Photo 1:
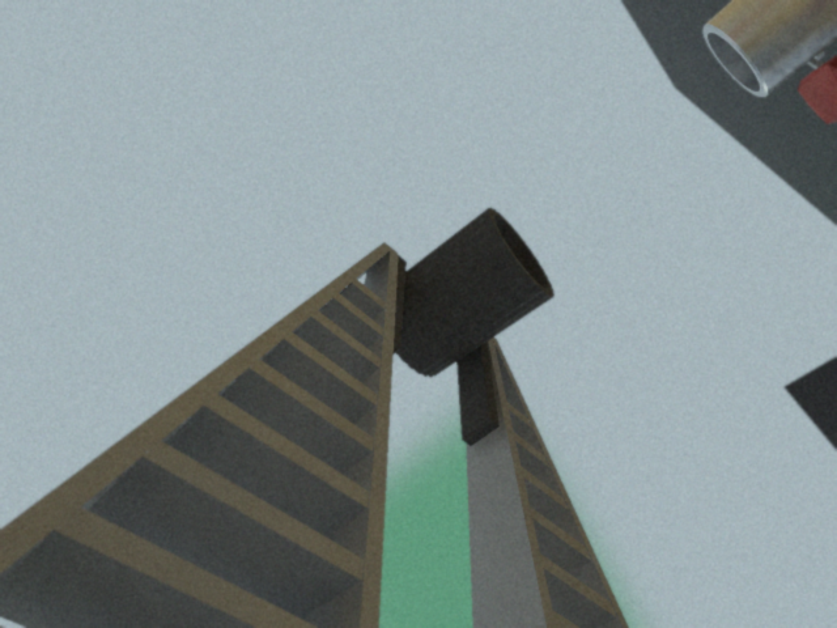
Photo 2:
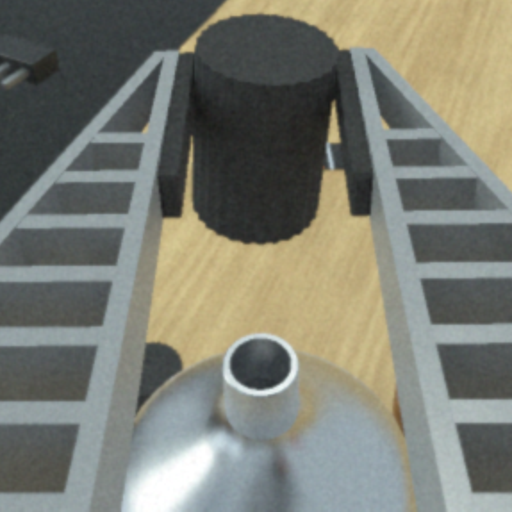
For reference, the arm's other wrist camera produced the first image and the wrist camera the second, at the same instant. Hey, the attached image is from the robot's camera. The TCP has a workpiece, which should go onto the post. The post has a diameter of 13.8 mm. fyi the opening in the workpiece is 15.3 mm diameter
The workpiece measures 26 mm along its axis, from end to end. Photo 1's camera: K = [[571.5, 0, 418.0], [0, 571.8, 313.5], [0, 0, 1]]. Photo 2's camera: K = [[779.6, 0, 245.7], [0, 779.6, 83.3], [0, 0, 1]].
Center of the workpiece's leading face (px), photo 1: [522, 251]
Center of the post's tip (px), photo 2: [260, 363]
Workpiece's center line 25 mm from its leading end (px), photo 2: [266, 54]
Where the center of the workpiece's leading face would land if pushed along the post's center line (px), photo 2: [260, 378]
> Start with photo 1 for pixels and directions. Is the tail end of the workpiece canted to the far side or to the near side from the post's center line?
Near side
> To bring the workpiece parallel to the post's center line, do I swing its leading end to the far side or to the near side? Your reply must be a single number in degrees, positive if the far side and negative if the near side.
-2
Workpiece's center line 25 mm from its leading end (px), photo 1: [411, 330]
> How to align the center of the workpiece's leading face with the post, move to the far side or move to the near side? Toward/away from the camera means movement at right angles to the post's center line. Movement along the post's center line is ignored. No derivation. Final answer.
Far side
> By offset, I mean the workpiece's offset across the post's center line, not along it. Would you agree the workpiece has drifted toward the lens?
Yes
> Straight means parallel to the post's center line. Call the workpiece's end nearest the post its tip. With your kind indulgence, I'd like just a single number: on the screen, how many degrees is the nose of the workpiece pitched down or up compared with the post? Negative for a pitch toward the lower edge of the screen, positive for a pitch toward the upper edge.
-4°
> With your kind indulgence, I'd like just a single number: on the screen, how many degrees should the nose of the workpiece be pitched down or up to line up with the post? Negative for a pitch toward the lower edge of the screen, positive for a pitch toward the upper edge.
+4°
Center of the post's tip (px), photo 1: [733, 62]
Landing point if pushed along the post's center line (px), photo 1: [743, 66]
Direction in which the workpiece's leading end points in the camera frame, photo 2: [-0.06, 0.84, 0.54]
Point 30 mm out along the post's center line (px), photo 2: [256, 239]
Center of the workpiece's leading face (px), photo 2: [255, 200]
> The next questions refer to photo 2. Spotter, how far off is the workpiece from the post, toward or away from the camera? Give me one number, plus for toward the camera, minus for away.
+3.2 mm
